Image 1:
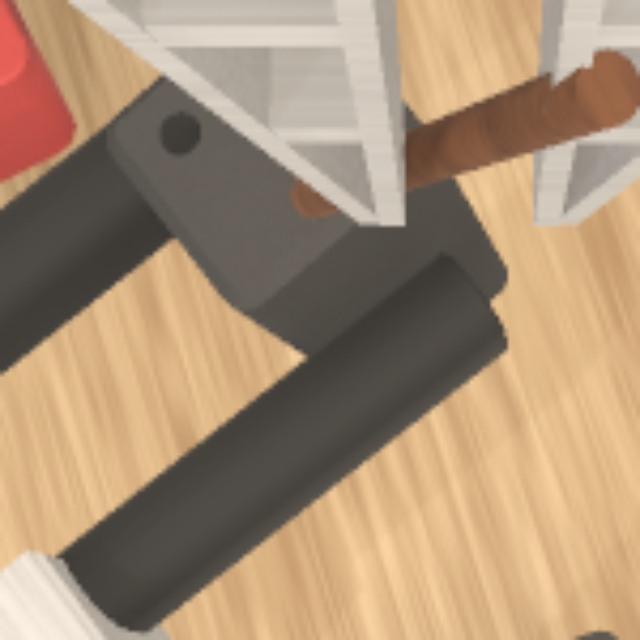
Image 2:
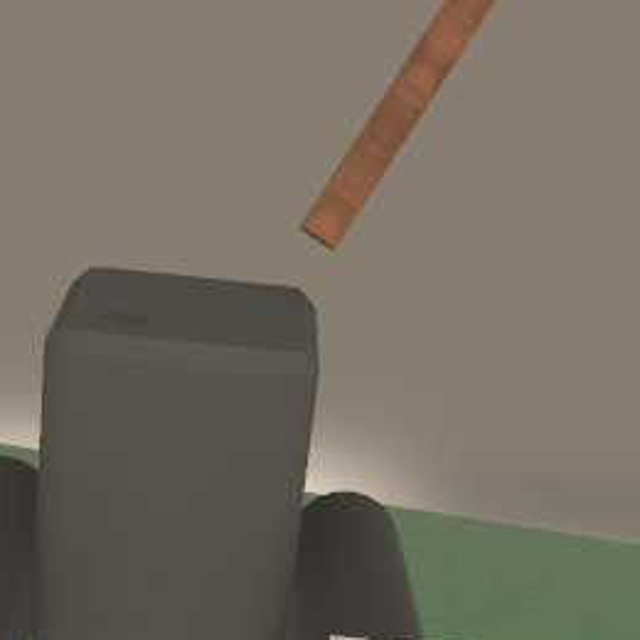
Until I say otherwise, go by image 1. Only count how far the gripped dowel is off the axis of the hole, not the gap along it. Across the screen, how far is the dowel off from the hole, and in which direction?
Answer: 16.1 mm to the right
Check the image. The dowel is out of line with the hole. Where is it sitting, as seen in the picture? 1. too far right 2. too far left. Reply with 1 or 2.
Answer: 1
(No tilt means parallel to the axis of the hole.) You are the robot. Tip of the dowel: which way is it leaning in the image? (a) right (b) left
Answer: b
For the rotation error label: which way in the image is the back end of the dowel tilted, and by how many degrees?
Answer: Right, 31°
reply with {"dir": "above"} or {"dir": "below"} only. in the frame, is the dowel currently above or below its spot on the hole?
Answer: {"dir": "below"}
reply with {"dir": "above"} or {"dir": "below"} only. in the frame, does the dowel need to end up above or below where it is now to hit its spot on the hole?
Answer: {"dir": "above"}
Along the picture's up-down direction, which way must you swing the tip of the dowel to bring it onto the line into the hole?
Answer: Downward
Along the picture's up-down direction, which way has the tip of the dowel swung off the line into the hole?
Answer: Upward
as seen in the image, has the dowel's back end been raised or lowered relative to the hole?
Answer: it's been lowered.
